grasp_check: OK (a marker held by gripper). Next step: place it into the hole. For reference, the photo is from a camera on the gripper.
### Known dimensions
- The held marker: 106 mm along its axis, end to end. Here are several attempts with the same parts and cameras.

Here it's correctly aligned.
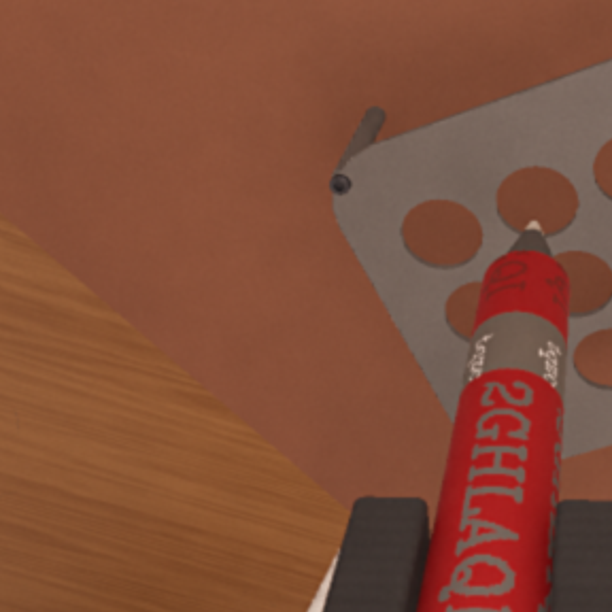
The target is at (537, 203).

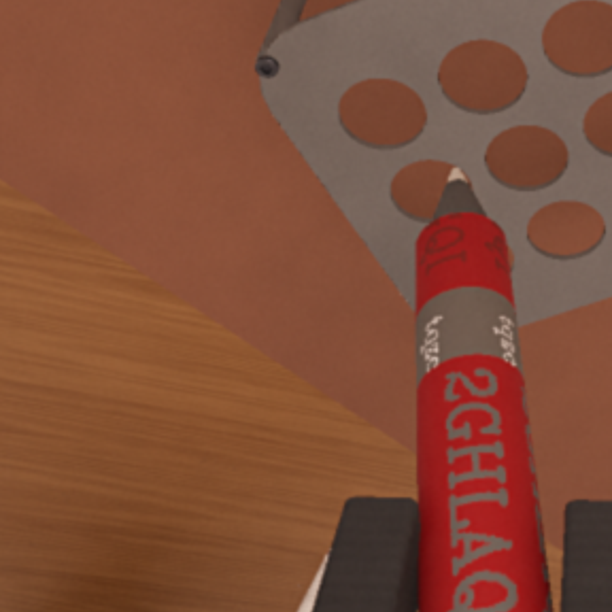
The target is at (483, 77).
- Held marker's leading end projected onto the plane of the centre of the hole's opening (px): (458, 135)

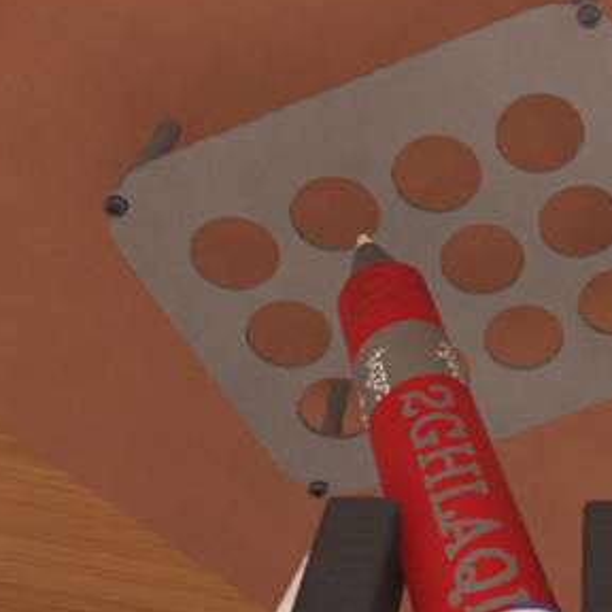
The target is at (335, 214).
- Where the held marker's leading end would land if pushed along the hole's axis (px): (365, 227)

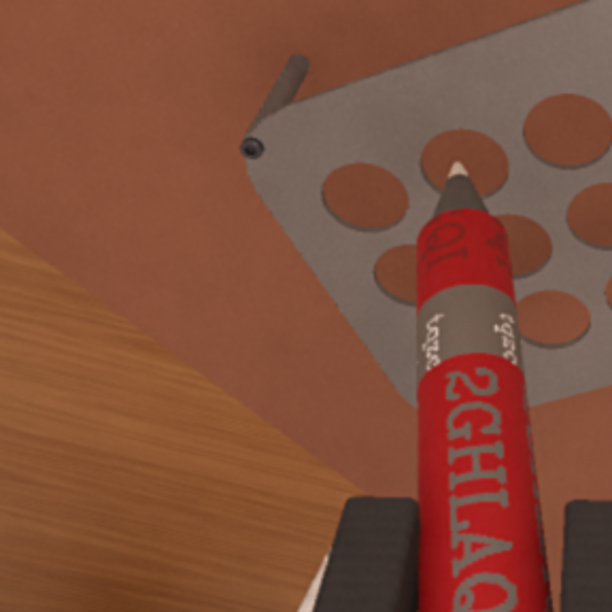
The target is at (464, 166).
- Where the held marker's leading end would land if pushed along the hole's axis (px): (458, 159)
